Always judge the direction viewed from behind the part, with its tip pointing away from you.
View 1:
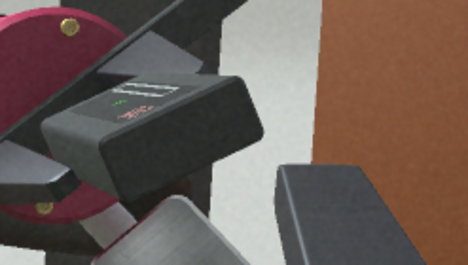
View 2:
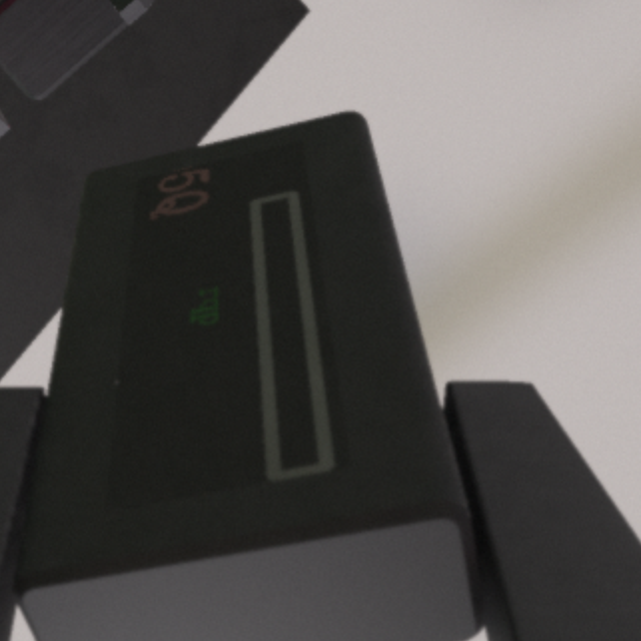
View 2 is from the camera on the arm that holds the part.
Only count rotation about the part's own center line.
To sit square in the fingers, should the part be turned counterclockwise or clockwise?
clockwise

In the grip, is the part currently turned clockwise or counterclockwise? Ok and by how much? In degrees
counterclockwise, 12.3°
